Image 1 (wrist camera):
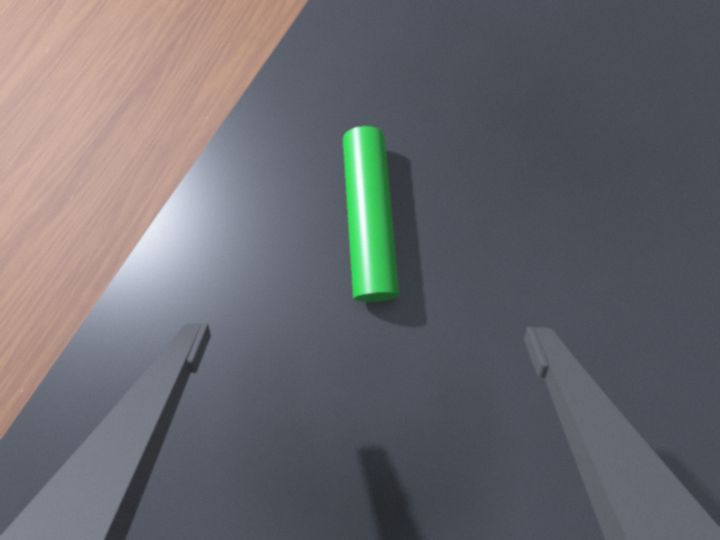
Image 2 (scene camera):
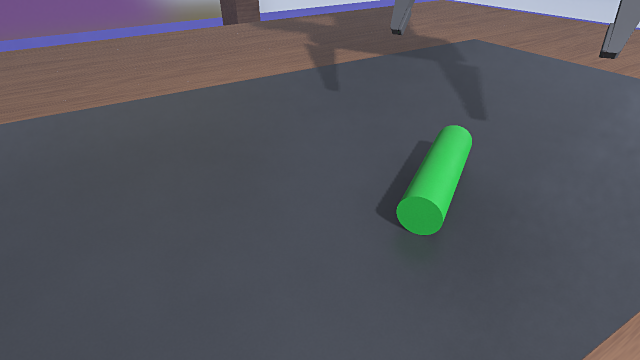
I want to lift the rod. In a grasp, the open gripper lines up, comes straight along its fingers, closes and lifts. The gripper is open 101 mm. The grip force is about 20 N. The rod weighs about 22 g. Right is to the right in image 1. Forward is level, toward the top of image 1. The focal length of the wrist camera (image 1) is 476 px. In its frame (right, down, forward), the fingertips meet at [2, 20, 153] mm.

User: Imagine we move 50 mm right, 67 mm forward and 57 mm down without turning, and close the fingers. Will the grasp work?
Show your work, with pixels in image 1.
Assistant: Open fingertips: [365, 204] and [580, 206]
Their height above the table: 5 mm
Way in: a finger hits the rod at [364, 237].
Answer: No.

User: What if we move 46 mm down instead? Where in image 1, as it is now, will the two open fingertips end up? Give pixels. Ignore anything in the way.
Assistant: [245, 344] and [488, 347]
